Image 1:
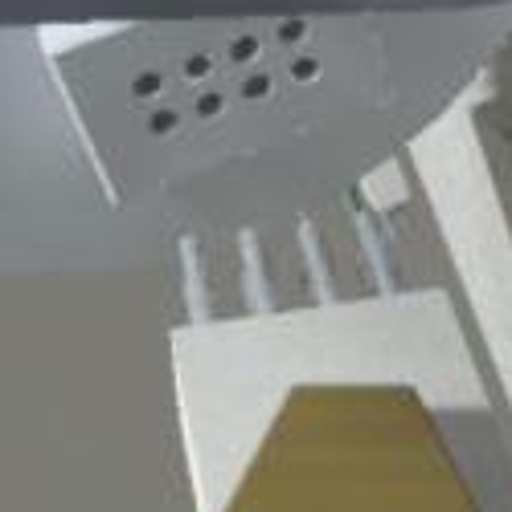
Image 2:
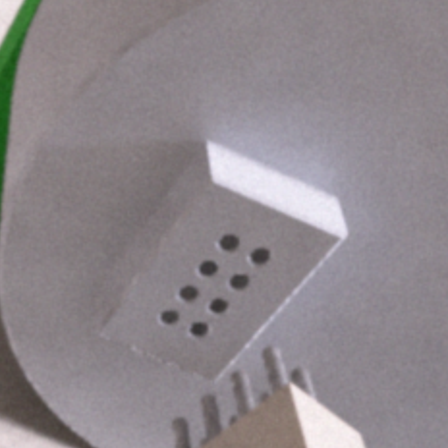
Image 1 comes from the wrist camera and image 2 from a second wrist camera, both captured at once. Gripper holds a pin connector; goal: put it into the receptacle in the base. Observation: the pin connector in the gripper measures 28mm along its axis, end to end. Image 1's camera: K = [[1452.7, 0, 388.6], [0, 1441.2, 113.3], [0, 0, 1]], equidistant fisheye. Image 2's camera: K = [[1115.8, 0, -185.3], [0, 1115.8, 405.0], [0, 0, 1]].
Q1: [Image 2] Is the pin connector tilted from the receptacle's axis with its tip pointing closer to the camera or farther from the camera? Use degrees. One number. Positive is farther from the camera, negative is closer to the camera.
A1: 4
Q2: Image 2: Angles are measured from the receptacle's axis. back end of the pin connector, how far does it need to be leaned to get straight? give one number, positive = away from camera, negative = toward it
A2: +4°
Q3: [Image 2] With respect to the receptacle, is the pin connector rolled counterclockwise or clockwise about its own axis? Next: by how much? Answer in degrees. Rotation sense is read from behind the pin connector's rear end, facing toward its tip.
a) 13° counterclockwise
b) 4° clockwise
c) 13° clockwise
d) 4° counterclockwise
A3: c
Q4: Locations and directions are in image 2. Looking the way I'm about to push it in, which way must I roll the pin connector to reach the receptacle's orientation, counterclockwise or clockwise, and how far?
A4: Counterclockwise, 13°.
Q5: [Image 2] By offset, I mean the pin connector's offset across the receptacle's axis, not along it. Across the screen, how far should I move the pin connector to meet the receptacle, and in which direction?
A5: 0.8 mm to the left
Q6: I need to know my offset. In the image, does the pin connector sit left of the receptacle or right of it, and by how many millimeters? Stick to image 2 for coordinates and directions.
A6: Right of it, 0.8 mm
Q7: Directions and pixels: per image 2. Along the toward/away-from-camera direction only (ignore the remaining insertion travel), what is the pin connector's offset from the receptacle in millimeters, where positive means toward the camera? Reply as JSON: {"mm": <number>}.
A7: {"mm": 0.9}
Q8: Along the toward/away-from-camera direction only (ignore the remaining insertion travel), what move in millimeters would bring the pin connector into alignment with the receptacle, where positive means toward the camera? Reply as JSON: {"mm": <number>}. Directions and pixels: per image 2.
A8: {"mm": -0.9}
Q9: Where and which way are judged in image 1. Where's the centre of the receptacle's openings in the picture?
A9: [227, 78]
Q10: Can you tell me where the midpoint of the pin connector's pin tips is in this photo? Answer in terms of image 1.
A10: [280, 252]
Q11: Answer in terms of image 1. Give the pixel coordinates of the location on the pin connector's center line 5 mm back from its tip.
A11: [296, 312]
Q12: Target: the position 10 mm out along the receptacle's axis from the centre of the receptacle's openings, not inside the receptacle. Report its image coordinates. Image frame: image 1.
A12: [264, 166]
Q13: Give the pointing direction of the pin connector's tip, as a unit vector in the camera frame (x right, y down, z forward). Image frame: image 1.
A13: [-0.24, -0.62, 0.74]
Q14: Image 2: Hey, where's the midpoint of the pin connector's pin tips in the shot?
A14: [237, 399]
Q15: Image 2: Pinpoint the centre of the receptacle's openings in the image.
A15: [213, 288]
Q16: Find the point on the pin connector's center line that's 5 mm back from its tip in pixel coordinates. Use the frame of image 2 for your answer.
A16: [245, 434]
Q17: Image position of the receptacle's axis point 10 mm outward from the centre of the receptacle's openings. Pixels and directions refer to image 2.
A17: [222, 351]
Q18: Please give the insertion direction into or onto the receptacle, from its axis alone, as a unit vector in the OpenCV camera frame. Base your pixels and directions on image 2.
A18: [0.17, -0.68, 0.72]
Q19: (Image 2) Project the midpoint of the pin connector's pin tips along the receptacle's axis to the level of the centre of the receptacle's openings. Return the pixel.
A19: [220, 280]
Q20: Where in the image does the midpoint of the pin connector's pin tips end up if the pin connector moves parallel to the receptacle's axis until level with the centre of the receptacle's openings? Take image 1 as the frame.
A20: [212, 84]
